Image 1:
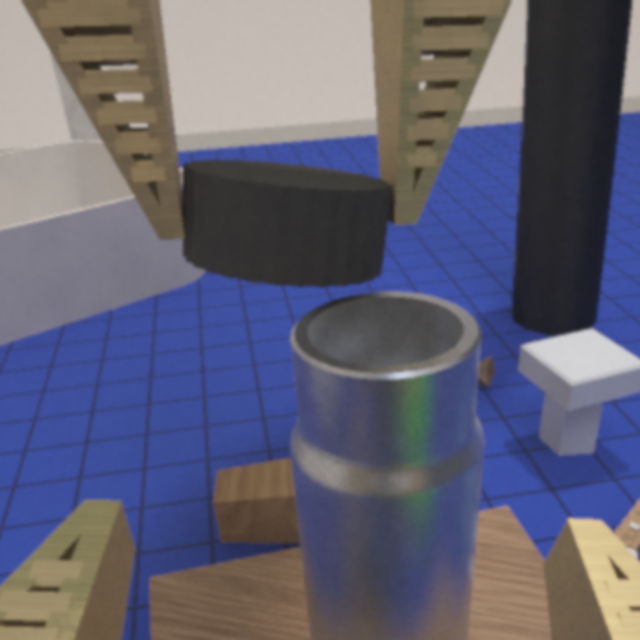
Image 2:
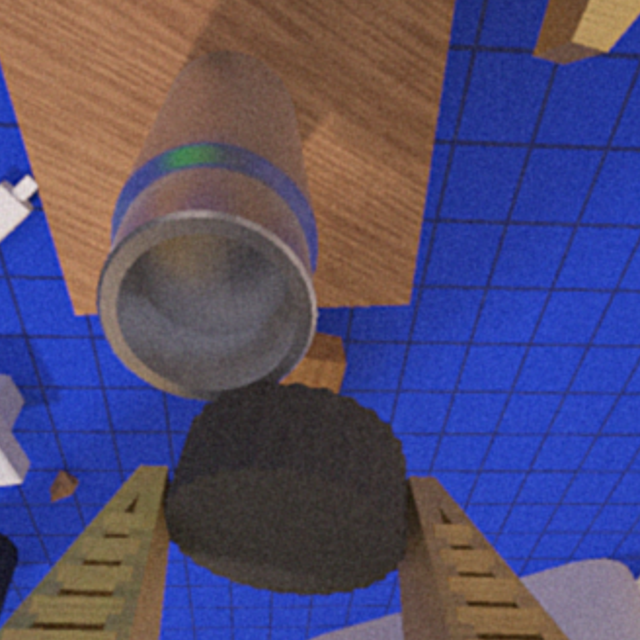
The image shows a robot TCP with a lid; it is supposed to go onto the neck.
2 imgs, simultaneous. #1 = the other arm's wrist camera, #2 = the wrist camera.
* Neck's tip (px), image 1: [385, 328]
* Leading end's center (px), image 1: [284, 261]
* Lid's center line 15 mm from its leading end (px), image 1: [289, 180]
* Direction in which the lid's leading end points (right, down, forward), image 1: [-0.10, 0.89, 0.44]
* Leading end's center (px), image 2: [294, 459]
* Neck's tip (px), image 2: [208, 320]
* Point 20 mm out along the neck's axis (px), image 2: [197, 407]
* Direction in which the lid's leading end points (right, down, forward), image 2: [0.13, -0.75, 0.65]
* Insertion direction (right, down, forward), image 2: [-0.04, -0.67, 0.74]
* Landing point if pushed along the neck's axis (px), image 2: [293, 443]
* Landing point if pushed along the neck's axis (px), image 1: [285, 281]
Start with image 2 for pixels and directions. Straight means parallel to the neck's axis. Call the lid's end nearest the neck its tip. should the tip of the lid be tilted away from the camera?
yes
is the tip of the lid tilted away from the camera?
no
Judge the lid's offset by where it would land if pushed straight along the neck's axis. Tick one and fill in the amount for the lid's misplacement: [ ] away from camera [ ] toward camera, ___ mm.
Away from camera, 25.5 mm
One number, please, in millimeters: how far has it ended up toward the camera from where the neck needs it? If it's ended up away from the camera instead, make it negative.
-25.5 mm
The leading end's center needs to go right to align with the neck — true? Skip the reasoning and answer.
No
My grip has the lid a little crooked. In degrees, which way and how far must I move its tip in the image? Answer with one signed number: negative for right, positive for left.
9.6°
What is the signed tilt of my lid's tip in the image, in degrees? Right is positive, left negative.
9.6°
